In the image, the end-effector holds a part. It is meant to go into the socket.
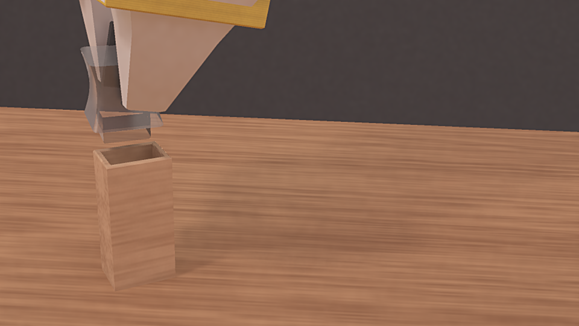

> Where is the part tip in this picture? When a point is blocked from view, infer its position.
[124, 135]

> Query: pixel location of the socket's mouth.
[132, 153]

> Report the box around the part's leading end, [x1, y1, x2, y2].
[98, 127, 149, 143]

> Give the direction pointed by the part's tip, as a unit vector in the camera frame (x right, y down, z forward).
[-0.05, 0.90, 0.43]

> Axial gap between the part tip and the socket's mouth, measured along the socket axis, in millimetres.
4.3 mm

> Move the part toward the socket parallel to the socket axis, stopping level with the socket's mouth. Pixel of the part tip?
[124, 148]

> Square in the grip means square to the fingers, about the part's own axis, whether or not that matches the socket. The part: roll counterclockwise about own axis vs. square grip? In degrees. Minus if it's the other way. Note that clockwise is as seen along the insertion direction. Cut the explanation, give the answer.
-4

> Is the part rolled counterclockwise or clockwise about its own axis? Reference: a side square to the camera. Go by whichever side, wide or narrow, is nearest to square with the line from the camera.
counterclockwise

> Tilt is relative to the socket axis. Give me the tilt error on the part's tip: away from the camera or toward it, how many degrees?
Away from the camera, 3°

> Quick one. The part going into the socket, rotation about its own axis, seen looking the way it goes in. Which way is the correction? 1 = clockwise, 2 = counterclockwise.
2

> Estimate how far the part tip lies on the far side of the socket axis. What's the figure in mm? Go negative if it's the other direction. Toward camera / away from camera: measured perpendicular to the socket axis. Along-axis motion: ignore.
4.7

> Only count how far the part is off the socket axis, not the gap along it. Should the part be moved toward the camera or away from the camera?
toward the camera

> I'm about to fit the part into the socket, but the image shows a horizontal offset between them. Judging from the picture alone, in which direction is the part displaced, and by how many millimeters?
Left, 2.1 mm.
